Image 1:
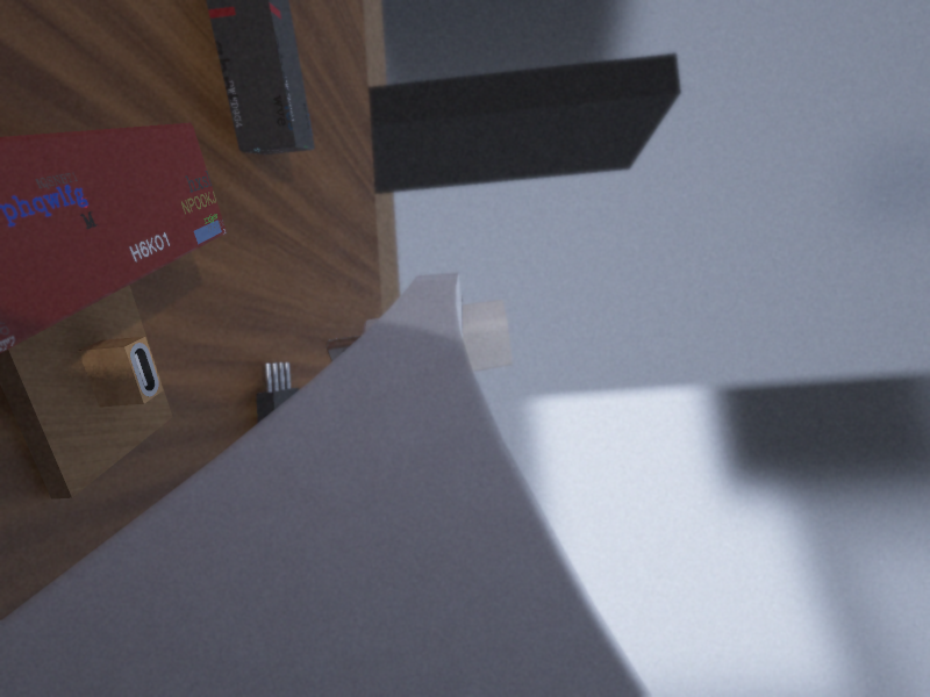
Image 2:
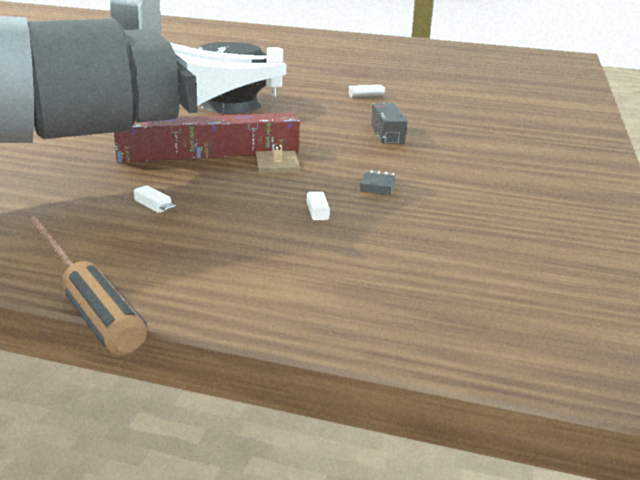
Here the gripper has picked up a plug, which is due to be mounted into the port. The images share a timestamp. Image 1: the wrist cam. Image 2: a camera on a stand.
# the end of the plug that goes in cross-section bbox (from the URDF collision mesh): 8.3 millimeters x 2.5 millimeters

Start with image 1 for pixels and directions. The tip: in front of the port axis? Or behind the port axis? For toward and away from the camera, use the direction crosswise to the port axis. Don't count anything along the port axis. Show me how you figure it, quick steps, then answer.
Image 1: tip at [333, 359], port at [144, 369]
Image 2: tip at [273, 95], port at [277, 147]
Let g be the gap along the axis, d the offset away from image 1's camera, and s the offset downward in image 1
s ≈ 0.8 mm
In image 1 it looks 28.9 mm out along the axis: 0.8 g + 0.6 d = 28.9
In image 2 it looks -3.2 mm across the axis (right is positive): 0.96 d - 0.27 s = -3.2
Solving: g = 38.5 mm, d = -3.1 mm
=> In front
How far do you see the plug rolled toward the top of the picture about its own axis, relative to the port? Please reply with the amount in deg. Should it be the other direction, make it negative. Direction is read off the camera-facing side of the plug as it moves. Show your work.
Across its tip, its midline runs from [325, 342] to [339, 375]
Matched to the port, that would run from [327, 338] to [338, 379]
So it's rolled about 18° toward the bottom of the picture
=> -18
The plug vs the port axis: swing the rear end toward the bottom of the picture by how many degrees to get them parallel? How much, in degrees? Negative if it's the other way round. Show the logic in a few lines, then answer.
Tip at [333, 359]
30 mm back along its center line: [494, 334]
If it were straight, that would be at [495, 346]
The difference has a component of 12.6 px toward the top of the picture
At about 5.52 px/mm, that's 12.6 / 5.52 = 2.3 mm
Its rear end leans asin(2.3 / 30) = 4° that way, so its tip points toward the bottom of the picture
=> 4
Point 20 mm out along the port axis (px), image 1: [243, 362]
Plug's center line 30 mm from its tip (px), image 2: [275, 52]
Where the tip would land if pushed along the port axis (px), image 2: [273, 147]
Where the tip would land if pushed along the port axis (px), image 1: [133, 374]
